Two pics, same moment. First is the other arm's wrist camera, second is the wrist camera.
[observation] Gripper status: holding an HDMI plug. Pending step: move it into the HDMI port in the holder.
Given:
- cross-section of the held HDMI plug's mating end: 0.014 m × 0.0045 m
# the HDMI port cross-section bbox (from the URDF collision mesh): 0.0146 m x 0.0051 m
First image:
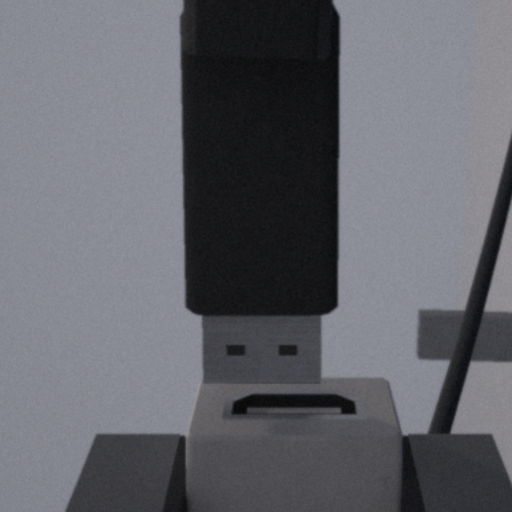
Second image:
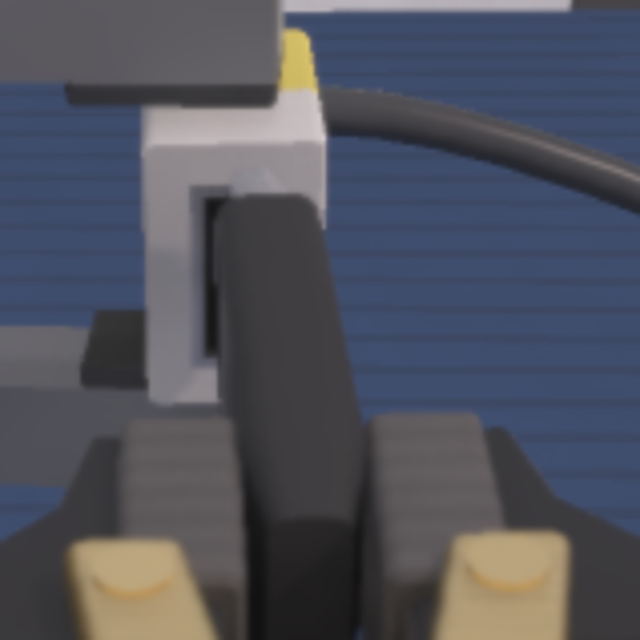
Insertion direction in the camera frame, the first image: [0.00, 0.99, 0.15]
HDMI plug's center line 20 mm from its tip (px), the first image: [261, 215]
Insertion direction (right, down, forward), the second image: [0.02, -0.60, 0.80]
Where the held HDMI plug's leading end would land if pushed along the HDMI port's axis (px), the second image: [258, 235]
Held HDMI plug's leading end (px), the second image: [259, 248]
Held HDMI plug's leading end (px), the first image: [262, 376]

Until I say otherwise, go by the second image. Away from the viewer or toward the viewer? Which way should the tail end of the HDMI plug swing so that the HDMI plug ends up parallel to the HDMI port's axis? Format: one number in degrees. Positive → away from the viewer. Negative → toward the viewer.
0
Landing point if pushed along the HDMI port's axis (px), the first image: [262, 396]
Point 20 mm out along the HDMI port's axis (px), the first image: [294, 241]
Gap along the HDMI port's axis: 2.5 mm

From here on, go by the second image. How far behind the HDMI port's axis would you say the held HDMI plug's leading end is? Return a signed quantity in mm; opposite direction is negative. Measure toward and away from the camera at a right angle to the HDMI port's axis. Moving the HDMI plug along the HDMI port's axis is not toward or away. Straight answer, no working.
-3.6

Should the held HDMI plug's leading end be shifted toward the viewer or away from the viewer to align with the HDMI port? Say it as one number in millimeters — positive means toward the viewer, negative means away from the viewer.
-3.6

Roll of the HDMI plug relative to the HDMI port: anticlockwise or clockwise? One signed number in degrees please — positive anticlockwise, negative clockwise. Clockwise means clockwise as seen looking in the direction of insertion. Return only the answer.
0
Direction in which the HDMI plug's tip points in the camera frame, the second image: [0.00, -0.60, 0.80]
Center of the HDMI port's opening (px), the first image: [294, 404]
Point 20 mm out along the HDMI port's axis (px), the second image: [242, 398]
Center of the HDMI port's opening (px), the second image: [234, 278]

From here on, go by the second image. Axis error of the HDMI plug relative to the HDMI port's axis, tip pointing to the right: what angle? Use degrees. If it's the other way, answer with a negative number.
-1
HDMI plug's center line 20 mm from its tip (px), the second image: [276, 368]

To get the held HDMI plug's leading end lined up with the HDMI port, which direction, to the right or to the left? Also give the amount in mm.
2.3 mm left

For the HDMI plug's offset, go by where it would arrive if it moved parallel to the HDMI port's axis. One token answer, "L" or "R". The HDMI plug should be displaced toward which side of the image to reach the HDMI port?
L
